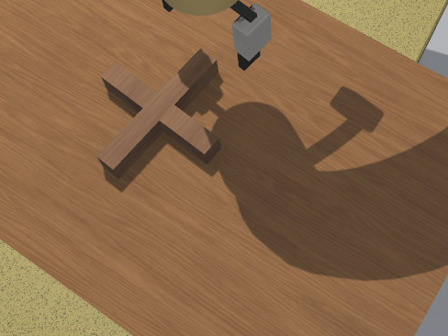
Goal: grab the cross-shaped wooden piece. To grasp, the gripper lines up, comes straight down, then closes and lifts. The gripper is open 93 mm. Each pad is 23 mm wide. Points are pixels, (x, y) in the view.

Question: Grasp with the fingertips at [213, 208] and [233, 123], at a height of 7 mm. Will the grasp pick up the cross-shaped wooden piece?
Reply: No
